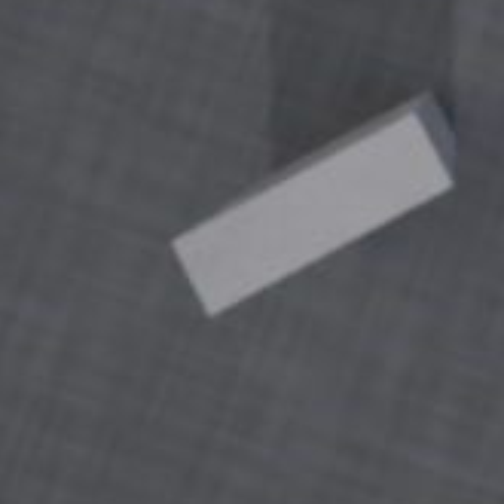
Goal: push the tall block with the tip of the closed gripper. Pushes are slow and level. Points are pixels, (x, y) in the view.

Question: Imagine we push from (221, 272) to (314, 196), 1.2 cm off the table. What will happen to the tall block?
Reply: It slides along with almost no turn.
